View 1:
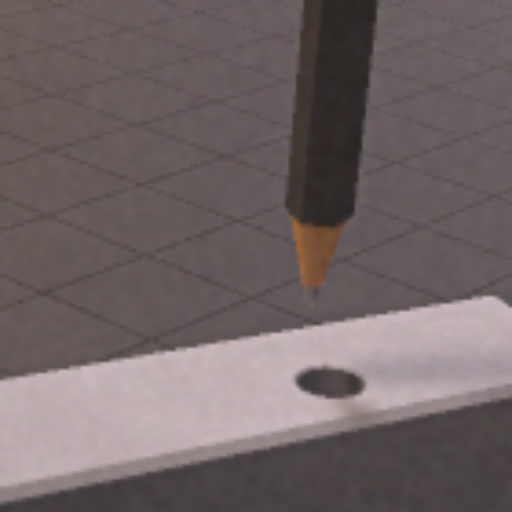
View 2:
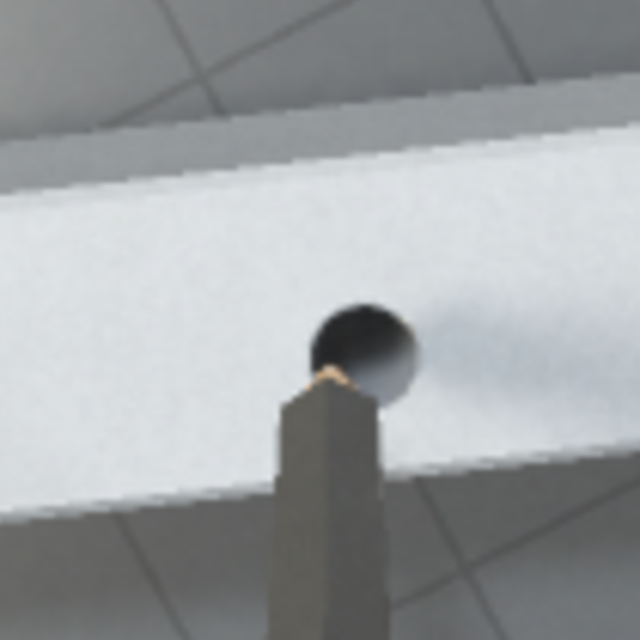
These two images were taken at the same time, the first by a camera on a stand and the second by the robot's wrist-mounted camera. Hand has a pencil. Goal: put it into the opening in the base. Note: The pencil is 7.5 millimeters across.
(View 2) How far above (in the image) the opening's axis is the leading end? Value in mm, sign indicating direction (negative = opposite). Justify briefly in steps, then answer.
Leading end at [331, 369], opening at [364, 359]
Gap along the axis ≈ 9.3 mm
Pushed straight in, it lands at [328, 342]
Its miss has a component of 17.1 px toward the top of the picture
Scale that way ≈ 13.28 px/mm
Offset = 17.1 / 13.28 = 1.3 mm
Answer: 1.3
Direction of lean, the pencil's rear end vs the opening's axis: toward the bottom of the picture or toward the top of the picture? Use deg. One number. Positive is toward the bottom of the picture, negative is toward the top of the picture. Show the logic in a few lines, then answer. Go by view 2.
Leading end at [331, 369]
30 mm back along its center line: [330, 539]
If it were straight, that would be at [341, 478]
The difference has a component of 61.7 px toward the bottom of the picture
At about 16.46 px/mm, that's 61.7 / 16.46 = 3.7 mm
Its rear end leans asin(3.7 / 30) = 7° that way, so its leading end points toward the top of the picture
Answer: 7
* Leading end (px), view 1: [309, 304]
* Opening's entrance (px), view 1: [330, 381]
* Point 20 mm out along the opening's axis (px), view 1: [342, 217]
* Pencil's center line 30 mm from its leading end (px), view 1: [335, 53]
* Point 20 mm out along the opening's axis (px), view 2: [374, 423]
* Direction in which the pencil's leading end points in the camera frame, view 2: [0.00, -0.25, 0.97]
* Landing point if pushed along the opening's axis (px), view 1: [305, 379]
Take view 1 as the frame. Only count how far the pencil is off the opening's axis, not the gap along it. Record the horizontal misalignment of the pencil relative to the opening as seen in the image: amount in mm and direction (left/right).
3.0 mm left
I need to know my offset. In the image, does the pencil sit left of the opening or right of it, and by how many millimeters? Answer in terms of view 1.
Left of it, 3.0 mm
